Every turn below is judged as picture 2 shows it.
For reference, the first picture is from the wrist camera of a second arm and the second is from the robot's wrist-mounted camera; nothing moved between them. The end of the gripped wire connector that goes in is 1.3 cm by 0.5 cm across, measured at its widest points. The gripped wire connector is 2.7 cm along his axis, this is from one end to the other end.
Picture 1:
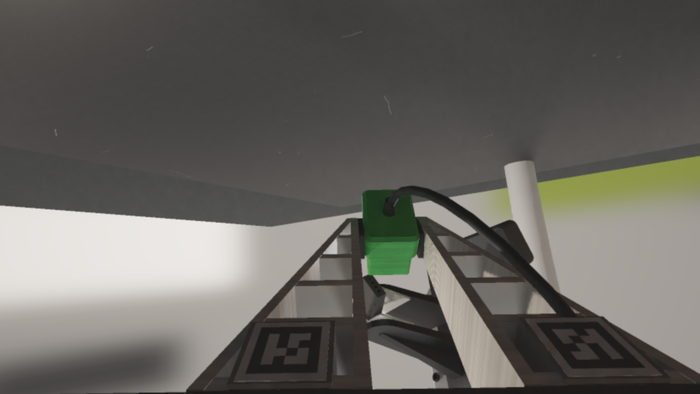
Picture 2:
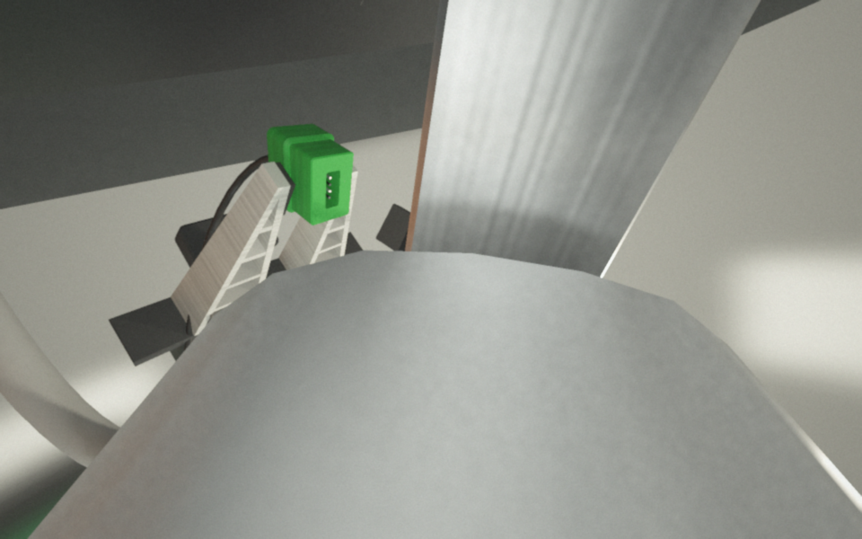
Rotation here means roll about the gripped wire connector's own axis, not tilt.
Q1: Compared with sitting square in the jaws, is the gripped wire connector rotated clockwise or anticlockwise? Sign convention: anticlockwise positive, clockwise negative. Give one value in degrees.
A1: -30
